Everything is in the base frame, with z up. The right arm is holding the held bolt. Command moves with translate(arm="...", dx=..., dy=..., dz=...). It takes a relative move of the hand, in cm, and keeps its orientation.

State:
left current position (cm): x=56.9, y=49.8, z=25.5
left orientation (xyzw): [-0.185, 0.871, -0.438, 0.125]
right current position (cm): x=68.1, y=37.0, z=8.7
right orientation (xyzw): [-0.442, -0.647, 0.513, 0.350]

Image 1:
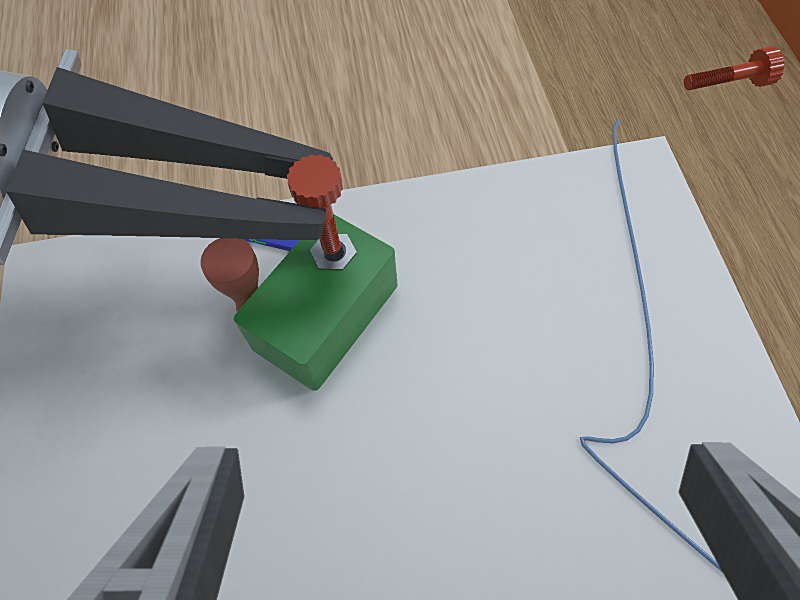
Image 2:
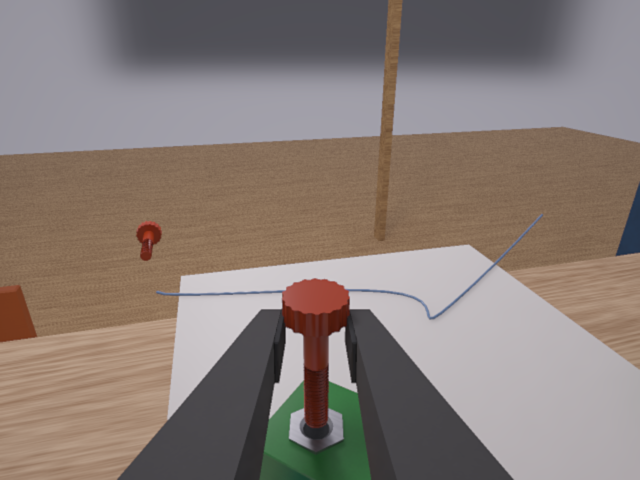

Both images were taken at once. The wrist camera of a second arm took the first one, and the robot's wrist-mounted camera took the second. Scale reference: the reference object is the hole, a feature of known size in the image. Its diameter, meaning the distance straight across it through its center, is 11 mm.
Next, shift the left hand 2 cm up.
translate(arm="left", dx=0.0, dy=0.0, dz=2.0)
